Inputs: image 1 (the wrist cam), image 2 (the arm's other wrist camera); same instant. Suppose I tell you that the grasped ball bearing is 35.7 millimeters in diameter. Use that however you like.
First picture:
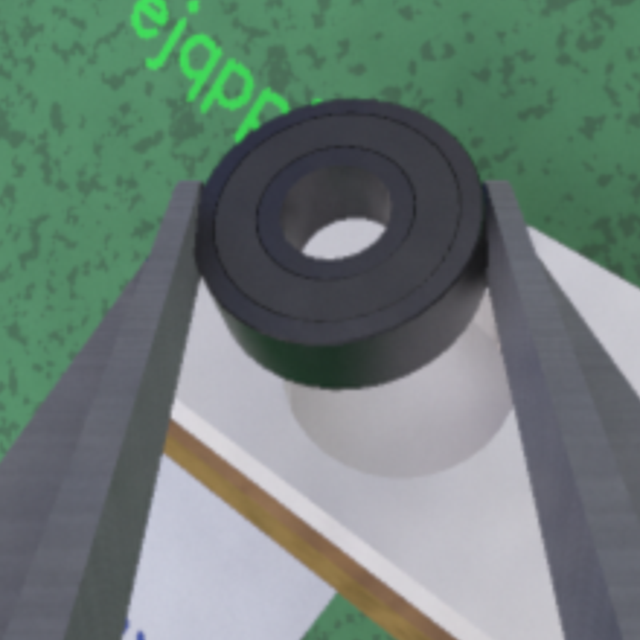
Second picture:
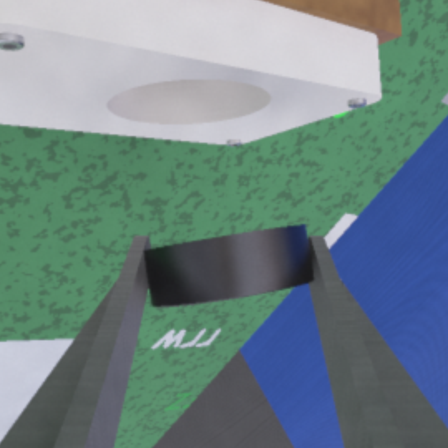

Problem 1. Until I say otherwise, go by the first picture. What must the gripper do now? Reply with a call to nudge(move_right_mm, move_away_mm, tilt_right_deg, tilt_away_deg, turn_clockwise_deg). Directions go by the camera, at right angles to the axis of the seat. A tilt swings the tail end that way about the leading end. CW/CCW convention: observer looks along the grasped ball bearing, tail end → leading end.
nudge(5.8, -0.4, 6, -1, 0)
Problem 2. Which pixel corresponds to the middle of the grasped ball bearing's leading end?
[350, 263]
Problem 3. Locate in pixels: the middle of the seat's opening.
[400, 362]
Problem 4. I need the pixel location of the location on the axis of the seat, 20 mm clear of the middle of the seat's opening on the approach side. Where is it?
[397, 298]
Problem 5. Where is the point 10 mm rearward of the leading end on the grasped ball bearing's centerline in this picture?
[338, 220]
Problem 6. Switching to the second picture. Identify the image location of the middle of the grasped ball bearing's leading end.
[224, 237]
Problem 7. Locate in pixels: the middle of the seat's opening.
[189, 104]
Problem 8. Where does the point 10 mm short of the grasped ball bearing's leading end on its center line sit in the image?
[231, 283]
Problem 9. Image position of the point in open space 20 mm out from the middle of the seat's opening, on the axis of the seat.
[195, 194]
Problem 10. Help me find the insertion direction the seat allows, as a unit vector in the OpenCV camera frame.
[-0.06, -1.00, 0.05]
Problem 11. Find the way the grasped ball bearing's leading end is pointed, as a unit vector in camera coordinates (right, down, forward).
[-0.16, -0.99, 0.03]
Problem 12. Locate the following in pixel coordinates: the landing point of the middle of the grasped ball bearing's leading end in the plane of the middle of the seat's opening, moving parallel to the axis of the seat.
[216, 103]
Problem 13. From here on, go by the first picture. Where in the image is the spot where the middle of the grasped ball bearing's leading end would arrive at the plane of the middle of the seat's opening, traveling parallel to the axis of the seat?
[361, 362]
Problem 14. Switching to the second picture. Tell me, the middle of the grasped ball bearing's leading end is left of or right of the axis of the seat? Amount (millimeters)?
right, 5.8 mm
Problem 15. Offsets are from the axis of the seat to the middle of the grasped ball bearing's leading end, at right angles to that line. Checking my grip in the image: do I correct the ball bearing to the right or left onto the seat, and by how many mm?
Left, 5.8 mm
